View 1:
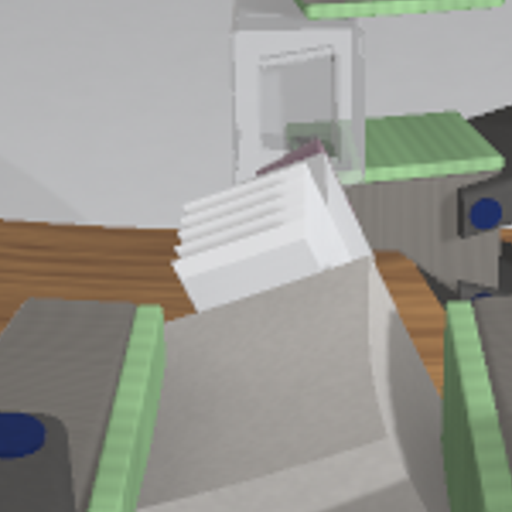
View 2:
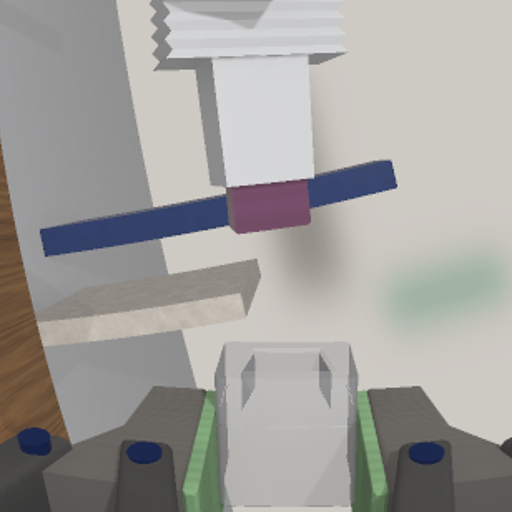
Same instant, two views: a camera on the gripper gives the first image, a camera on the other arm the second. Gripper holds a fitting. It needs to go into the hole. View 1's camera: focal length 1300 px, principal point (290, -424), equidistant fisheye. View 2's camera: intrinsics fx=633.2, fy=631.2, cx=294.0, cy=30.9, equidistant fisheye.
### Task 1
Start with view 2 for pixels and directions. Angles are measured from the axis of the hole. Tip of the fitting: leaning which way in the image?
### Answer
Right
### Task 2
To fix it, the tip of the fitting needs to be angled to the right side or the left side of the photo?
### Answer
It needs to be angled to the left side.
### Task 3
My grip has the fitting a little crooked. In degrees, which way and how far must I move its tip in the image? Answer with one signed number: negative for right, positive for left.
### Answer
5°
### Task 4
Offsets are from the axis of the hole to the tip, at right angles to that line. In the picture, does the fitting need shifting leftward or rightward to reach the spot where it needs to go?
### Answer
It needs shifting rightward.
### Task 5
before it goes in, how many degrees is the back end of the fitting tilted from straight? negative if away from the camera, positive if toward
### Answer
-2°
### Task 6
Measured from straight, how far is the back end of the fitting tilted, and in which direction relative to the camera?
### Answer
2°, away from the camera
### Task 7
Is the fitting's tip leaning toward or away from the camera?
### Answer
It's leaning toward the camera.
